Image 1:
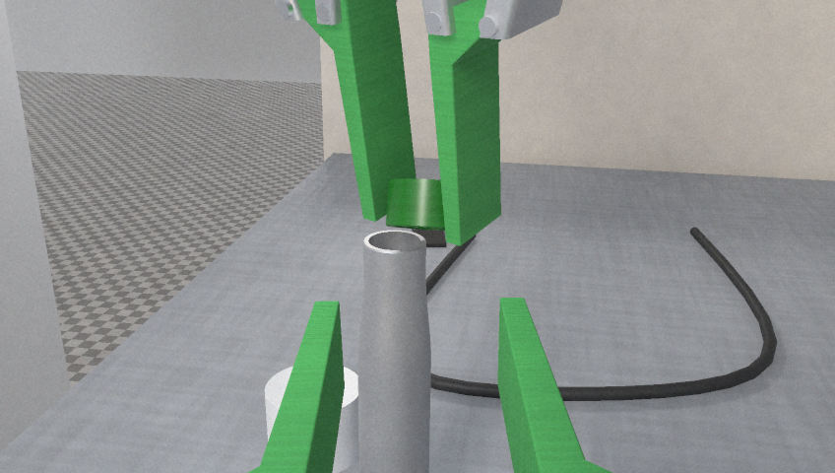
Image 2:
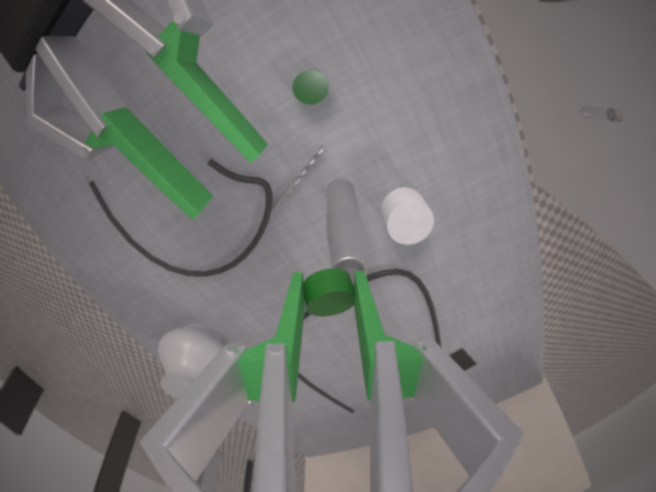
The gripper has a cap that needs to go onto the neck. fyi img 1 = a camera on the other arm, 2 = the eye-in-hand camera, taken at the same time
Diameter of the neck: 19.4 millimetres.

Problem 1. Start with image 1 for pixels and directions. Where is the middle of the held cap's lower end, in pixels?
(428, 228)
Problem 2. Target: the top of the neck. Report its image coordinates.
(394, 240)
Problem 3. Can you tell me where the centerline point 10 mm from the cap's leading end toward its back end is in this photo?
(431, 194)
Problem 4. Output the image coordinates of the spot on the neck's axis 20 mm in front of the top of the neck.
(394, 177)
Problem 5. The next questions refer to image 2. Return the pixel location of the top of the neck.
(349, 272)
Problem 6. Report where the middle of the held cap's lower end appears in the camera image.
(326, 282)
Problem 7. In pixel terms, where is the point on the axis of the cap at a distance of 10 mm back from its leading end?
(330, 298)
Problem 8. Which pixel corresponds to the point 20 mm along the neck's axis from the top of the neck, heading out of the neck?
(352, 297)
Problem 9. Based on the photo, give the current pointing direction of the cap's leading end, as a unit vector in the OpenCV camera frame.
[-0.20, -0.77, 0.61]
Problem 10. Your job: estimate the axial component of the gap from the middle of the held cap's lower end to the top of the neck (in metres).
0.006 m
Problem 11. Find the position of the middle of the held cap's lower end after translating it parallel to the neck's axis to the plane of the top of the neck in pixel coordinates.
(326, 274)
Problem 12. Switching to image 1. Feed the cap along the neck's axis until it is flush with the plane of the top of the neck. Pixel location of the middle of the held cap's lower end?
(428, 249)
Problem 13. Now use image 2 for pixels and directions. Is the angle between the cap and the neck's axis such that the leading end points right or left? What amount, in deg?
Left, 10°
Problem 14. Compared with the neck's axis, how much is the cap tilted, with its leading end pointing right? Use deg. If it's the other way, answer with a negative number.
-10
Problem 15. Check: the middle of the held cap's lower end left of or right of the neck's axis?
Left
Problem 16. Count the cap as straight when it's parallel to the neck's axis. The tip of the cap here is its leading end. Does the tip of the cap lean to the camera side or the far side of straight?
It leans to the camera side, by 20°.
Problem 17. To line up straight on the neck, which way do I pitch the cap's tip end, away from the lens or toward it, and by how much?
Away from the lens, 20°
